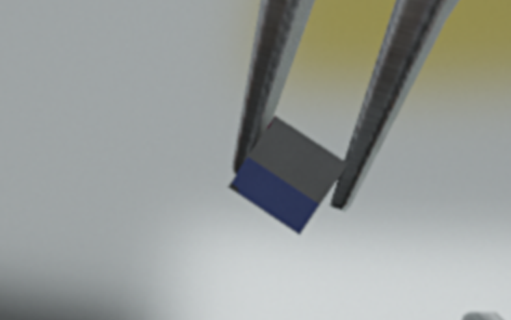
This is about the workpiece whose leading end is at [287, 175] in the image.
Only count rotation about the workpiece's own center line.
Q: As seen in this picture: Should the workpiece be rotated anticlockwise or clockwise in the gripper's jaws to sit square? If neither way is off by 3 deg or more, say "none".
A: anticlockwise
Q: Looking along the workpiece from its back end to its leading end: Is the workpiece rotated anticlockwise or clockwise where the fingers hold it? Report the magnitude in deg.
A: 16 deg anticlockwise
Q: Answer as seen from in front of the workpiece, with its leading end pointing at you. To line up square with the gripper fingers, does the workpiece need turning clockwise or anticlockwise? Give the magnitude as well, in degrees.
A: 16 deg anticlockwise
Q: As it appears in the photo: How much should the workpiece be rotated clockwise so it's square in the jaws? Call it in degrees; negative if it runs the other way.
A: -16
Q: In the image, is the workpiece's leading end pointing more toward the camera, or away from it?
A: toward
